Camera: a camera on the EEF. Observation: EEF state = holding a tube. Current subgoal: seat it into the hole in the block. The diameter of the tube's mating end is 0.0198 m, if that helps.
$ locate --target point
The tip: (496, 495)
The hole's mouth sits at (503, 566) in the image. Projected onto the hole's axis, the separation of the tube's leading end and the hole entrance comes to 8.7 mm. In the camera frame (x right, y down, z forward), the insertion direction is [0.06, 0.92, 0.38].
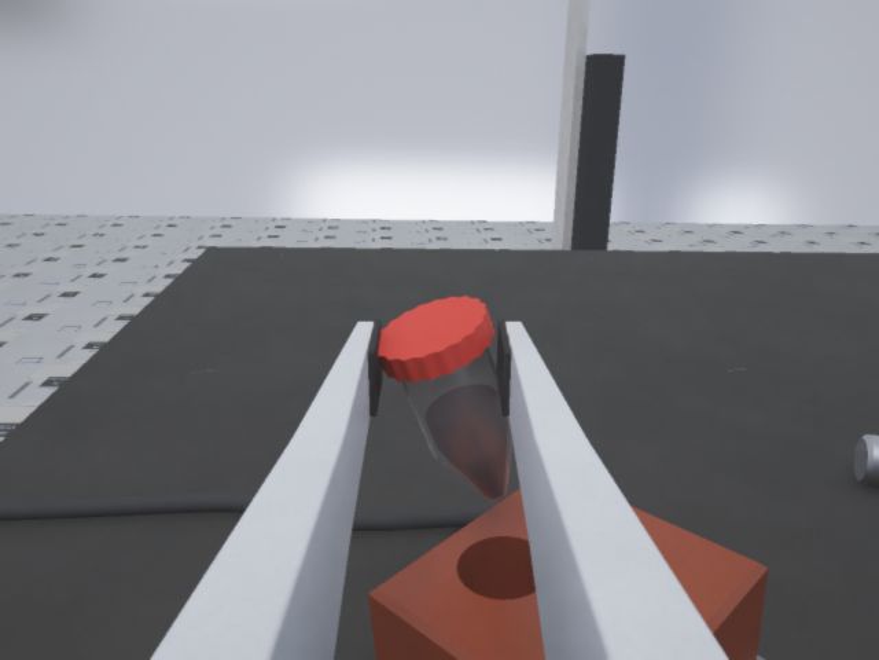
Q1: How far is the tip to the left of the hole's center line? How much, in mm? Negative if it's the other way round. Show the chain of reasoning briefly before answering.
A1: Tip at (496, 495), hole at (503, 566)
Gap along the axis ≈ 8.7 mm
Pushed straight in, it lands at (497, 525)
Its miss has a component of 4.4 px to the left
Scale that way ≈ 4.39 px/mm
Offset = 4.4 / 4.39 = 1.0 mm
Final answer: 1.0
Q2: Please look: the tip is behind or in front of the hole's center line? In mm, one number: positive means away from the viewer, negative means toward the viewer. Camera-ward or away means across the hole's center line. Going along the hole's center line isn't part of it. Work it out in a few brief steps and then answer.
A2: Tip at (496, 495), hole at (503, 566)
Gap along the axis ≈ 8.7 mm
Pushed straight in, it lands at (497, 525)
Its miss has a component of 40.5 px away from the viewer
Scale that way ≈ 2.84 px/mm
Offset = 40.5 / 2.84 = 14.3 mm
Final answer: 14.3
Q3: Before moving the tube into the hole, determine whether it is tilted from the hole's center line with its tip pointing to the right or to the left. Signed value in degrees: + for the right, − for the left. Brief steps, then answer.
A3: Tip at (496, 495)
30 mm back along its center line: (454, 390)
If it were straight, that would be at (491, 379)
The difference has a component of 36.9 px to the left
At about 4.62 px/mm, that's 36.9 / 4.62 = 8.0 mm
Its back end leans asin(8.0 / 30) = 15° that way, so its tip points to the right
Final answer: 15
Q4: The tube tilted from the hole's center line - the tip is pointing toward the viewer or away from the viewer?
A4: away
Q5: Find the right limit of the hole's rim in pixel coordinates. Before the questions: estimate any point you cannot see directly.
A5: (551, 565)
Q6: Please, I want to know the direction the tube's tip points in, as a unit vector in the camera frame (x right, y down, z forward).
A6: [0.33, 0.84, 0.42]
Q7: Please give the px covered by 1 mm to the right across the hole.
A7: 4.6
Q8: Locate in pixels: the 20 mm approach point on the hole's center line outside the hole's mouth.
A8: (500, 489)
